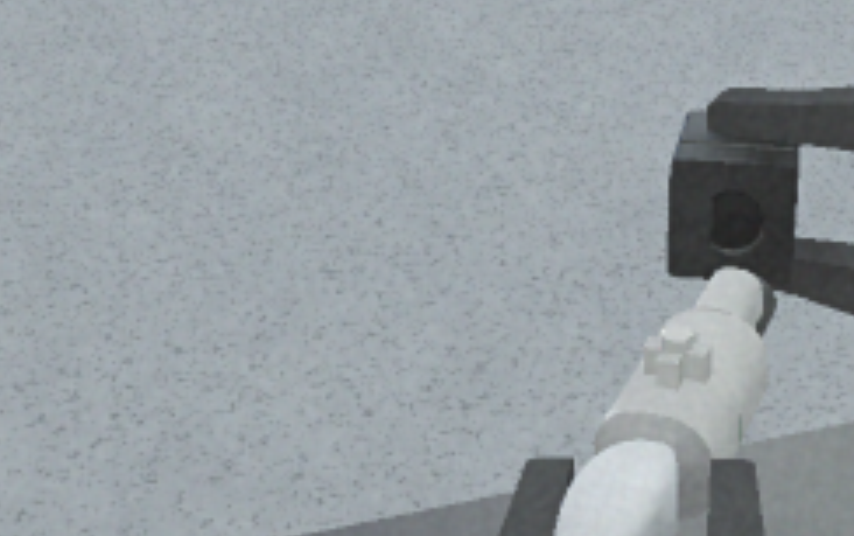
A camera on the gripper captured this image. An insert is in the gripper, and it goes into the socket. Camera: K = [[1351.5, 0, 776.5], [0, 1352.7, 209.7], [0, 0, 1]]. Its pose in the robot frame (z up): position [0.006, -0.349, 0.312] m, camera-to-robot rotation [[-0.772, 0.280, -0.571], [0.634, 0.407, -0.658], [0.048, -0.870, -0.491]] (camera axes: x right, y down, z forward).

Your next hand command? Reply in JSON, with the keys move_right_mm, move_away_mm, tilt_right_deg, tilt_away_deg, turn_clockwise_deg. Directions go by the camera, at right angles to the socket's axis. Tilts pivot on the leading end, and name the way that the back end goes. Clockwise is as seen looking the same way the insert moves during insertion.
{"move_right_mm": -3.8, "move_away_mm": -5.7, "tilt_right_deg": 12, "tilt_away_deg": -8, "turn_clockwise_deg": 2}
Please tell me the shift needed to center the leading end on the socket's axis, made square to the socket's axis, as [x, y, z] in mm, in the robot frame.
[1.9, -2.8, 6.0]
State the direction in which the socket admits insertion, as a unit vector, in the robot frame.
[-0.66, -0.74, -0.14]
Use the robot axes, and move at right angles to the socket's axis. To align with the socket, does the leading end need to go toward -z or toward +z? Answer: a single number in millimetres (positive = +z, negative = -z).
6.0
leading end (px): (749, 298)
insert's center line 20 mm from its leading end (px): (702, 381)
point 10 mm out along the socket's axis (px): (726, 251)
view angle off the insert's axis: 35 deg
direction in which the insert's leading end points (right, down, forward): [0.26, -0.44, 0.86]
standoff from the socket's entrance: 11.3 mm
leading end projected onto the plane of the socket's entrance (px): (753, 264)
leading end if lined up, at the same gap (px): (726, 255)
